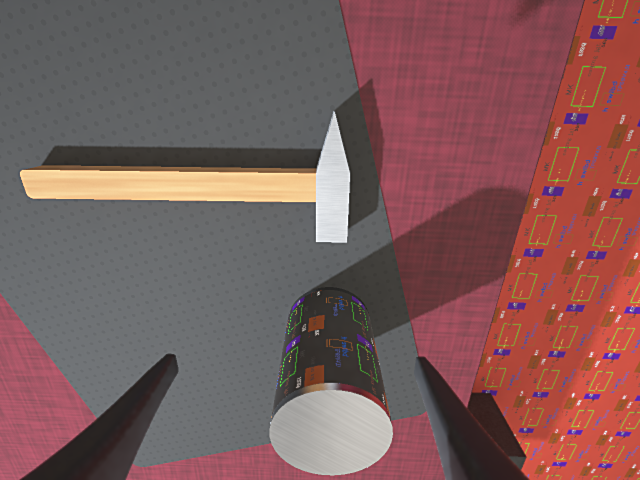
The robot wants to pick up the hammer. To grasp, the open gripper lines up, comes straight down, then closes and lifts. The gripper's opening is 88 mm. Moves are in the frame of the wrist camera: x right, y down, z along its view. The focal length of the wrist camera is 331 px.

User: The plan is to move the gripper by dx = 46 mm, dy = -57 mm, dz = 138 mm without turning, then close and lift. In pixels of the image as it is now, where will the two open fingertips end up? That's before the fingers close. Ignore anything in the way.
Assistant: (310, 225) and (422, 226)

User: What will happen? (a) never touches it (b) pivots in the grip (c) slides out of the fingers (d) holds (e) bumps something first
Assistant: c

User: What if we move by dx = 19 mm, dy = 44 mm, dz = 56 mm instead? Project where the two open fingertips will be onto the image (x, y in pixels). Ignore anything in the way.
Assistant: (257, 405) and (420, 407)

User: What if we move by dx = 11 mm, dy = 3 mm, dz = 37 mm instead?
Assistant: (232, 340) and (415, 342)

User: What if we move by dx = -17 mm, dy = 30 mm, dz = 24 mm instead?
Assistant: (161, 410) and (360, 412)
